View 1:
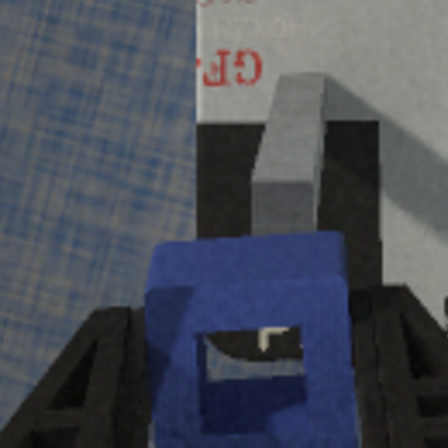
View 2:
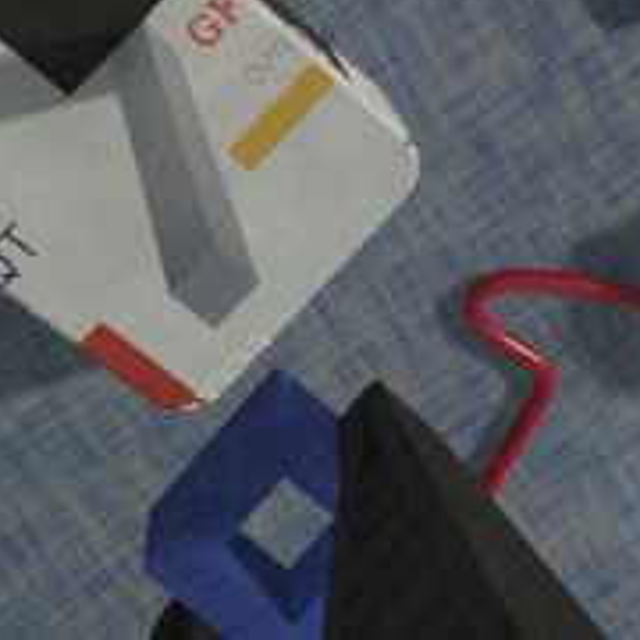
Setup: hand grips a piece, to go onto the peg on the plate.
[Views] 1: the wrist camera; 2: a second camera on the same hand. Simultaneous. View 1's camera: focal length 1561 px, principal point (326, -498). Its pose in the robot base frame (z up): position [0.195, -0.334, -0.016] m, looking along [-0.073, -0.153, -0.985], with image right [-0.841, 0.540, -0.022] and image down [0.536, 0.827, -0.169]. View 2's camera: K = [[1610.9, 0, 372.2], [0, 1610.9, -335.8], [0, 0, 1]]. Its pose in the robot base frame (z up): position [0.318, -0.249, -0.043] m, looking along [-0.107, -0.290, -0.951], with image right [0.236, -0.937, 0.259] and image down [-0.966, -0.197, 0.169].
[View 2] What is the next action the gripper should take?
Tilt the piece's rear end 7° right and 10° away from the camera, pivoting on its leading end. Turn it 3° clockwise, as seen from its rear end. Then push it straight on.
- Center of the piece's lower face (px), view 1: (255, 328)
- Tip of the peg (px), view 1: (282, 214)
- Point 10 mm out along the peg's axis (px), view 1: (277, 240)
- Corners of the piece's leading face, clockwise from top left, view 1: (152, 241), (344, 228), (356, 415), (166, 428)
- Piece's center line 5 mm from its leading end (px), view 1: (252, 360)
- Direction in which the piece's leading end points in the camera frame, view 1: [-0.01, -0.04, 1.00]
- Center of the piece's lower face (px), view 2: (284, 498)
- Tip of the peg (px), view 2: (214, 288)
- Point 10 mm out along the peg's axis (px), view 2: (231, 340)
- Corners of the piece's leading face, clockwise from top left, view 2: (276, 361), (423, 483), (292, 633), (143, 513)
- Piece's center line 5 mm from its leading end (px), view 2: (287, 531)
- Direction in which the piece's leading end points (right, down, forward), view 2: [-0.10, -0.04, 0.99]
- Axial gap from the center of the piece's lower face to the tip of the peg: 35.6 mm
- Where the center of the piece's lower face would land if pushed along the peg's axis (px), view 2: (217, 281)
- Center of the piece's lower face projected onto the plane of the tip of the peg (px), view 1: (276, 217)
